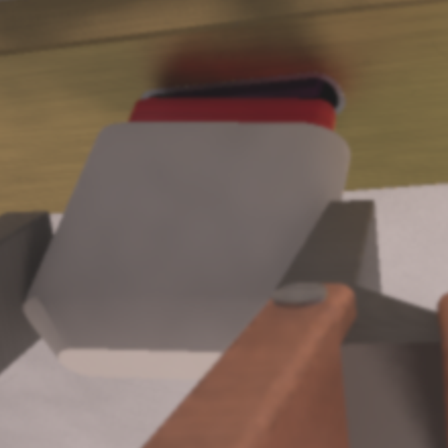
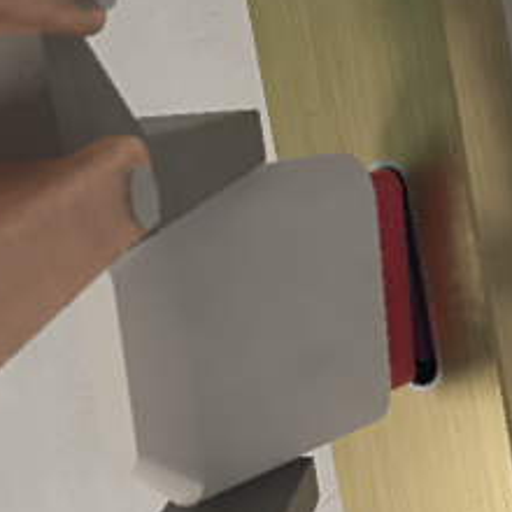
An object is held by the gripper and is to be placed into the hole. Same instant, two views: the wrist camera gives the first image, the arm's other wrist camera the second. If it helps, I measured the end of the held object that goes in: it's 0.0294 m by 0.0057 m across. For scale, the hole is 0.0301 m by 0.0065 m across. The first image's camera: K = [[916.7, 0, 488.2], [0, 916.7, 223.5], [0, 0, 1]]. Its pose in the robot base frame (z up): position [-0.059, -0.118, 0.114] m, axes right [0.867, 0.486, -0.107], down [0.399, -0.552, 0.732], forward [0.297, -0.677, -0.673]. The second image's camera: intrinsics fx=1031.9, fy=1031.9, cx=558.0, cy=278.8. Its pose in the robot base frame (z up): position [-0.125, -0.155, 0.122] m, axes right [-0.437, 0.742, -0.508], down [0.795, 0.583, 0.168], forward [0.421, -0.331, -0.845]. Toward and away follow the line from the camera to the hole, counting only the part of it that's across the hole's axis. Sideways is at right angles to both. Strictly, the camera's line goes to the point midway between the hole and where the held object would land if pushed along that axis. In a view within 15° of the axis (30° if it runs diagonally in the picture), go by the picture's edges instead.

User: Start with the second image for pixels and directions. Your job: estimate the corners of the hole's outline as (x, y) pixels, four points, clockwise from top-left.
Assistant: (365,170), (402,163), (441,384), (404,386)
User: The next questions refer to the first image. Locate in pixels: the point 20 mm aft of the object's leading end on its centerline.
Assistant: (201,220)
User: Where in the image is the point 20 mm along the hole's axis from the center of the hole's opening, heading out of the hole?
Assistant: (197,201)
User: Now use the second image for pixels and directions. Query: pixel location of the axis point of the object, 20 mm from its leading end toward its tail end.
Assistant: (275,314)
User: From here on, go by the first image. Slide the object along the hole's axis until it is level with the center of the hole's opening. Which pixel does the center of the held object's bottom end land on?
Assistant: (239,102)
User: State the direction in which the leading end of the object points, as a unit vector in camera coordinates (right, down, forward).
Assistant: [0.05, -0.78, 0.62]
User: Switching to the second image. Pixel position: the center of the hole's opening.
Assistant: (403,277)
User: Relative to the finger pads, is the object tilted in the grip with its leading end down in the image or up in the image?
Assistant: down
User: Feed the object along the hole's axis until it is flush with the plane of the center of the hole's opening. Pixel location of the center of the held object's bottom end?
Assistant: (403,276)
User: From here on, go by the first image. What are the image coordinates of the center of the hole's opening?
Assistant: (241,103)
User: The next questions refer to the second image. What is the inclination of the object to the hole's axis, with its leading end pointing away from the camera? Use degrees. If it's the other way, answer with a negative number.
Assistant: -5
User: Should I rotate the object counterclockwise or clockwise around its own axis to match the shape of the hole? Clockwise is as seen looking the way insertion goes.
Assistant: counterclockwise
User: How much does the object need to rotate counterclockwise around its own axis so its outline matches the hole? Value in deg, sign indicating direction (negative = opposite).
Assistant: 10
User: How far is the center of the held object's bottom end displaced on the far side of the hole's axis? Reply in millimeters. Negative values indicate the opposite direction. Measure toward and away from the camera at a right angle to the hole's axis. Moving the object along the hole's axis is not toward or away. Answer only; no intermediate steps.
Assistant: 0
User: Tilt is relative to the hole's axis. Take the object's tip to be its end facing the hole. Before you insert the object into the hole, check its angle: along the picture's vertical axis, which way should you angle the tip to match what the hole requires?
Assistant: Down
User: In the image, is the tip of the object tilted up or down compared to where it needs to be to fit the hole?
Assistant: up
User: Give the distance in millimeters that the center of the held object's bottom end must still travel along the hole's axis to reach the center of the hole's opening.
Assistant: 2 mm
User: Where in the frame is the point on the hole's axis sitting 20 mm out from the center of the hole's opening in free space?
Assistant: (296,305)
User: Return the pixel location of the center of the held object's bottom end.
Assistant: (393,278)
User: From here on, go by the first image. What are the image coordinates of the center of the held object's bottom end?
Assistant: (235,112)
